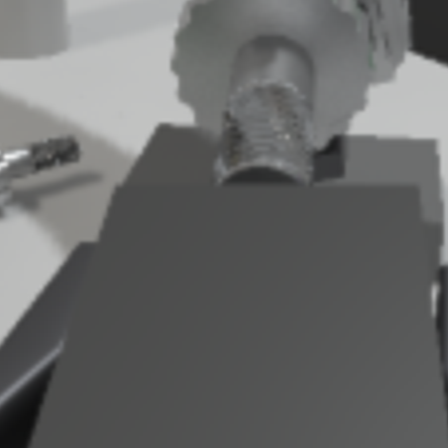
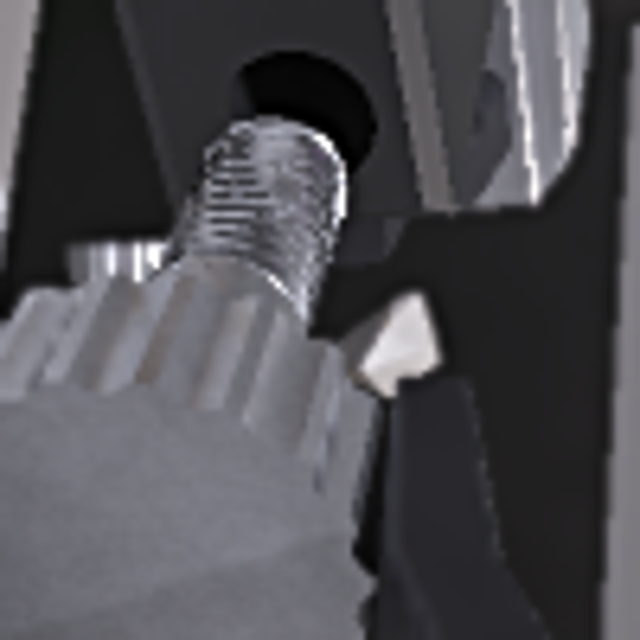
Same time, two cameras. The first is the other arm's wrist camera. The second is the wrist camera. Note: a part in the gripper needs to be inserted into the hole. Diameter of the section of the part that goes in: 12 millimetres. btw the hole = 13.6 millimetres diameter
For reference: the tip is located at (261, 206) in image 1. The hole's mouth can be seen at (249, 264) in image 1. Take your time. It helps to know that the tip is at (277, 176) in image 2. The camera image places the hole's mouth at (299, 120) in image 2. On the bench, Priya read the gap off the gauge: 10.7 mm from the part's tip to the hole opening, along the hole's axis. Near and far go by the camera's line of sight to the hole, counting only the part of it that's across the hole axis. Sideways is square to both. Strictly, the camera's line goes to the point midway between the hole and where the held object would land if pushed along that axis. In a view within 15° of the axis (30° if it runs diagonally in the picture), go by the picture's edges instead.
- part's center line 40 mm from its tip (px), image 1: (275, 54)

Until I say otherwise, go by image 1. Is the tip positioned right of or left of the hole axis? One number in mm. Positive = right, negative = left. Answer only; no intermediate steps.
+0.6

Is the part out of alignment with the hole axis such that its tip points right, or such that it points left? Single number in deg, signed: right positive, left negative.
0
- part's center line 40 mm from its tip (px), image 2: (151, 515)
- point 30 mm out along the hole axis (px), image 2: (222, 322)
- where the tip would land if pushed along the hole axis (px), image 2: (301, 113)
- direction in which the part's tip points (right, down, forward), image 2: [0.07, -0.56, 0.83]
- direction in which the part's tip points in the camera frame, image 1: [0.13, 0.56, -0.82]
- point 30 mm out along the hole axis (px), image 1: (265, 125)
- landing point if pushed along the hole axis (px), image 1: (255, 261)

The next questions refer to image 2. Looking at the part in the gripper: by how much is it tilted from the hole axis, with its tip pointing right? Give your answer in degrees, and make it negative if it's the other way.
0
